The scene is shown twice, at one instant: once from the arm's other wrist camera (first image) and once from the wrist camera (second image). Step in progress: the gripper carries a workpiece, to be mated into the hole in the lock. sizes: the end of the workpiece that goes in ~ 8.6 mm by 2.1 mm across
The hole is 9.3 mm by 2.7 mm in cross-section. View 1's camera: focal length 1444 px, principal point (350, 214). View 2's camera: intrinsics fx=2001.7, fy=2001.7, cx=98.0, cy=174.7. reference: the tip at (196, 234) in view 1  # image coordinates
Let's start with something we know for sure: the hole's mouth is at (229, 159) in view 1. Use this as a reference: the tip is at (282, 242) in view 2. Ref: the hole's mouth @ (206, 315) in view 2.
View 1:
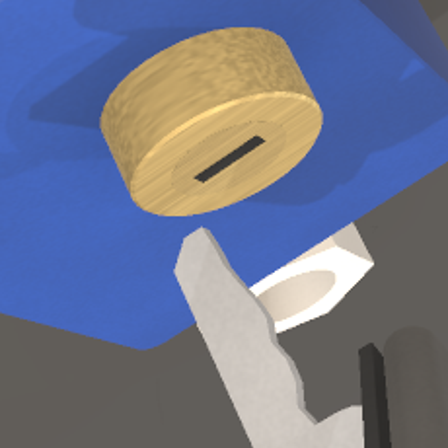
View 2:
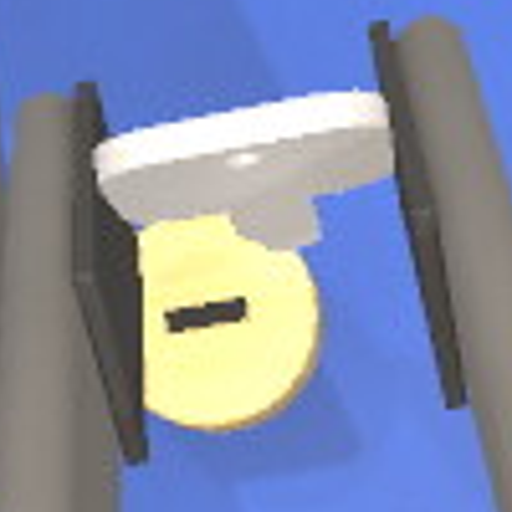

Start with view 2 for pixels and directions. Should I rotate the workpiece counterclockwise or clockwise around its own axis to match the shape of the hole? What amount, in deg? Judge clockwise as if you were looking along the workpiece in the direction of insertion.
0°

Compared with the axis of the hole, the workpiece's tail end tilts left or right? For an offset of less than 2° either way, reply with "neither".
neither

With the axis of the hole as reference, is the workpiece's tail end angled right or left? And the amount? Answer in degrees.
0°

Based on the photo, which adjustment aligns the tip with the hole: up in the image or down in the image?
down

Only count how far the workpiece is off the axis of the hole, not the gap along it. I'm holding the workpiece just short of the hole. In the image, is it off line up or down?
up

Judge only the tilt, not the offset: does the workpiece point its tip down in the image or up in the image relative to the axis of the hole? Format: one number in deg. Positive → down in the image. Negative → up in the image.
1
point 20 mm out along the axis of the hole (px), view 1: (299, 303)
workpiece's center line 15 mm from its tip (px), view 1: (246, 340)
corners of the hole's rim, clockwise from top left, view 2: (163, 310), (246, 295), (250, 319), (167, 334)
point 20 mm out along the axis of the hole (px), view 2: (183, 292)
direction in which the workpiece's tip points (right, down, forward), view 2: [0.16, 0.21, 0.96]
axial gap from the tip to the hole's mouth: 3 mm
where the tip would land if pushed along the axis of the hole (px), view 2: (284, 246)
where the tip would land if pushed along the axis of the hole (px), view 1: (187, 214)
